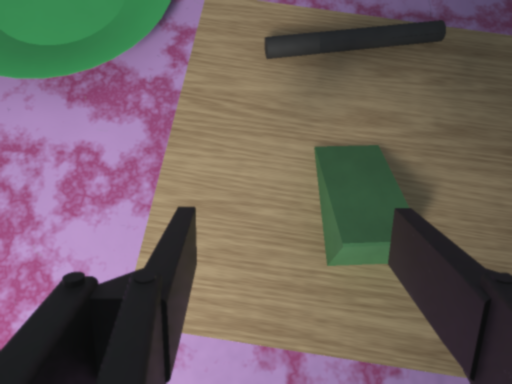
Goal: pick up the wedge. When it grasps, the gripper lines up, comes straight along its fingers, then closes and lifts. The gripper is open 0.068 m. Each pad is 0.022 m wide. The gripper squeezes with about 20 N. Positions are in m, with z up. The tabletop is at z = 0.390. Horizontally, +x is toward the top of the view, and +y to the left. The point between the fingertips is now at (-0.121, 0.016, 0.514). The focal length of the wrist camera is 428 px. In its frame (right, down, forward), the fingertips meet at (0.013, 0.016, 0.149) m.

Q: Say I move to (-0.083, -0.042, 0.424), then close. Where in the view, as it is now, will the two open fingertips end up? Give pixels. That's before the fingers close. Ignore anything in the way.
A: (316, 217) and (432, 217)

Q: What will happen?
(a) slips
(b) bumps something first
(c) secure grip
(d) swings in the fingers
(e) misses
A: c

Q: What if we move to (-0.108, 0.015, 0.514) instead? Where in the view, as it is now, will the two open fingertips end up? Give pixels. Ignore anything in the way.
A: (201, 200) and (389, 202)

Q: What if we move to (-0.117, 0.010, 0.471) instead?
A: (221, 253) and (372, 253)
